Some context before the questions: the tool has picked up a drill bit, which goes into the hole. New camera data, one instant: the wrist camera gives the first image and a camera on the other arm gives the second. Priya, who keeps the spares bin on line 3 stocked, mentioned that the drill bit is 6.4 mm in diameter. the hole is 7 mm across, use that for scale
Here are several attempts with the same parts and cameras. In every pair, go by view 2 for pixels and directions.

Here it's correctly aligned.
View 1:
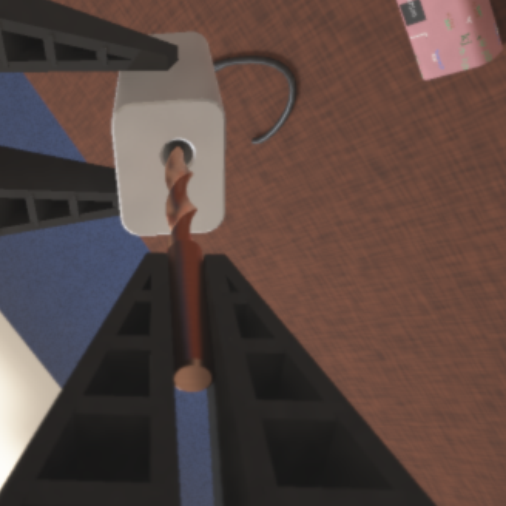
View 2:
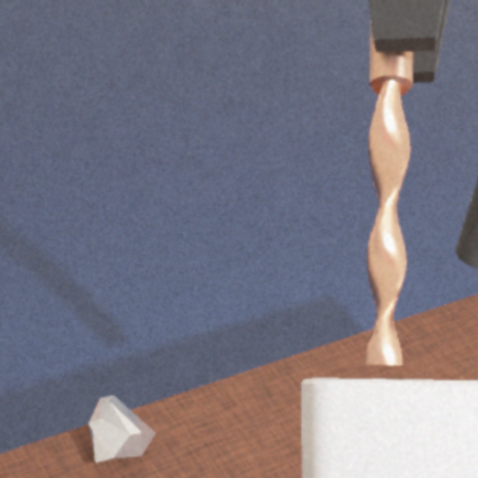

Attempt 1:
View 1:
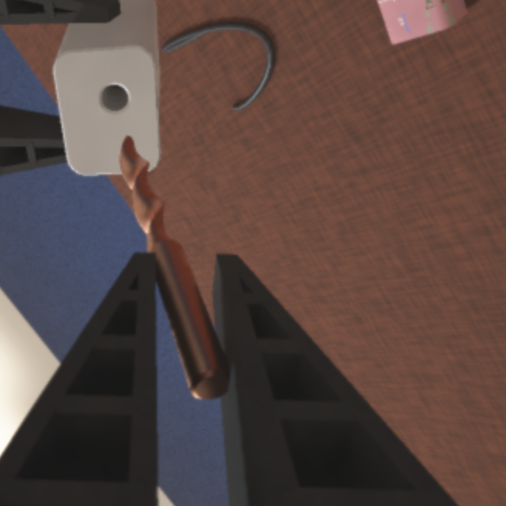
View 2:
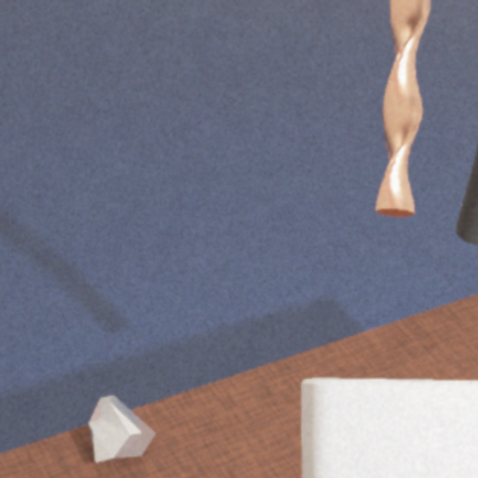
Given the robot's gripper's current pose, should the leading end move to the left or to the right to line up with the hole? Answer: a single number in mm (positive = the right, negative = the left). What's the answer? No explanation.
-1
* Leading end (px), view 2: (395, 212)

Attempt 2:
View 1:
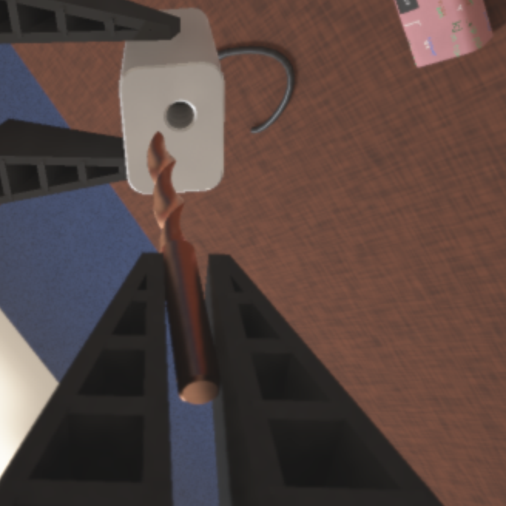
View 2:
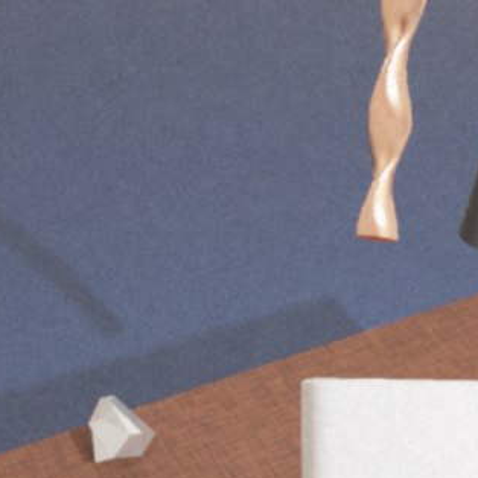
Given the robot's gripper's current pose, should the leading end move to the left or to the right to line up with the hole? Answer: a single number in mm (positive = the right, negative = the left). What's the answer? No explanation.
+2
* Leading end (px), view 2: (376, 238)

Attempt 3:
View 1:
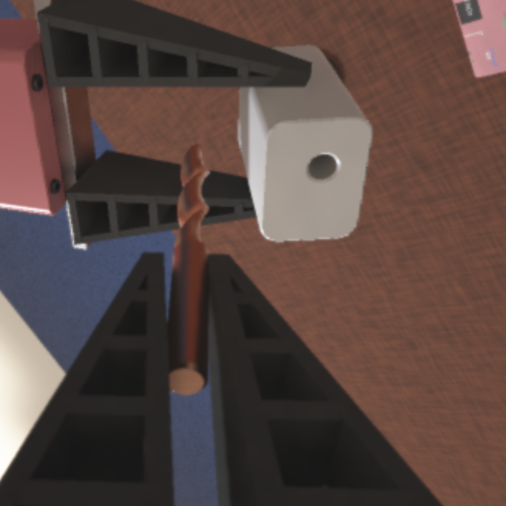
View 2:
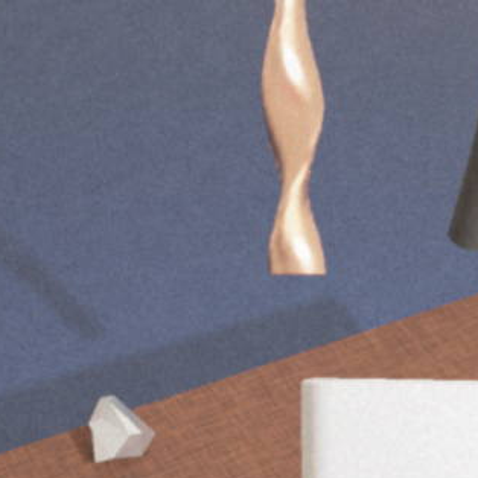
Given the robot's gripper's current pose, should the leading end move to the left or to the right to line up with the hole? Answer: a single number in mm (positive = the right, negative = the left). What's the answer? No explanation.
+12
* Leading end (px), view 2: (296, 274)

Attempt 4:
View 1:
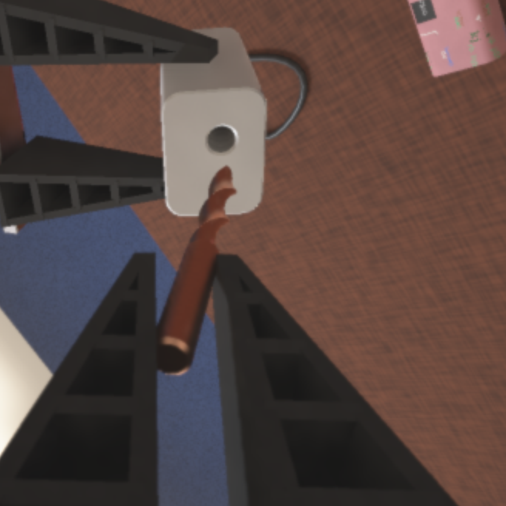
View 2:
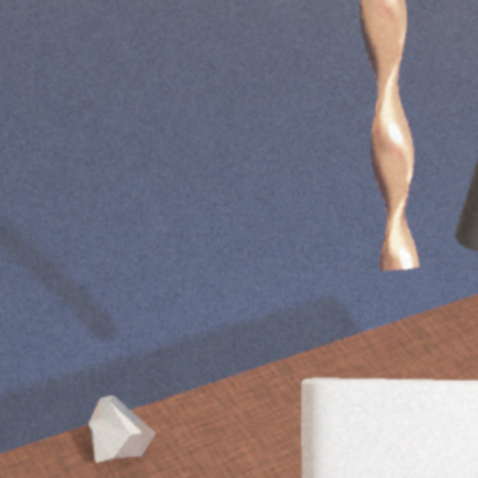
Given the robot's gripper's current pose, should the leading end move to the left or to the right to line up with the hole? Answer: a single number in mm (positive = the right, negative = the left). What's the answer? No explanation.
-2
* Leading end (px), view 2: (399, 268)
